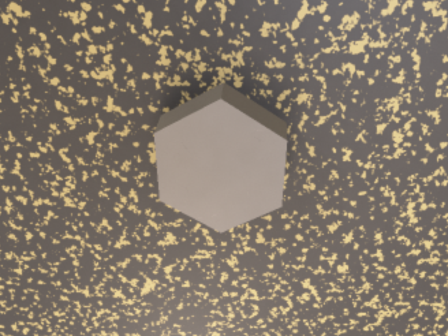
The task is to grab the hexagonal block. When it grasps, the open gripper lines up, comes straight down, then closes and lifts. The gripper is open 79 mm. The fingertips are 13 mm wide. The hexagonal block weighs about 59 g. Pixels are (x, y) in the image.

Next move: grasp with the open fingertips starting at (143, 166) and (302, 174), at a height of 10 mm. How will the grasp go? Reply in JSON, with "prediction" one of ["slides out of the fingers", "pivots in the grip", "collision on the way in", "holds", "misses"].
{"prediction": "holds"}
